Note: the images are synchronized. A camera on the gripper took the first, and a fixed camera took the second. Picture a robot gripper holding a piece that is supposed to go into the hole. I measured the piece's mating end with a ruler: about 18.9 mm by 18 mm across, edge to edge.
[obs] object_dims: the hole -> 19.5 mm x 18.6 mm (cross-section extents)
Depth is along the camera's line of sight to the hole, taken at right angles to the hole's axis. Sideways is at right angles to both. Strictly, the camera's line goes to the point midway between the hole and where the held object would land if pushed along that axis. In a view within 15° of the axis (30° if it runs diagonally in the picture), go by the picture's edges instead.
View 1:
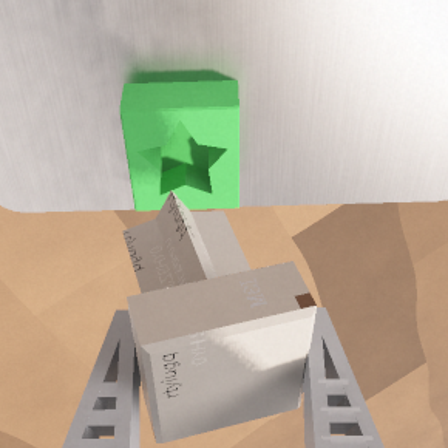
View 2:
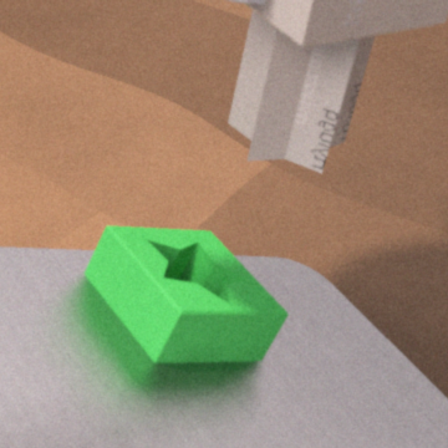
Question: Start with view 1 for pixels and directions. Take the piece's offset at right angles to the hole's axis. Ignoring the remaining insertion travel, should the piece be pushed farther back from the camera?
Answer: Yes.
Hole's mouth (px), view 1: (183, 163)
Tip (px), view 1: (174, 233)
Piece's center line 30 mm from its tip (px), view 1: (221, 356)
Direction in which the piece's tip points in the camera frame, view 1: [-0.28, -0.75, 0.60]
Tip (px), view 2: (285, 141)
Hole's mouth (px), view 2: (197, 268)
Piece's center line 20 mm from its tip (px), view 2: (314, 28)
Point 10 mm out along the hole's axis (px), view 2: (221, 220)
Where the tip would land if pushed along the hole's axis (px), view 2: (211, 281)
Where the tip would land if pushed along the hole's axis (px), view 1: (179, 147)
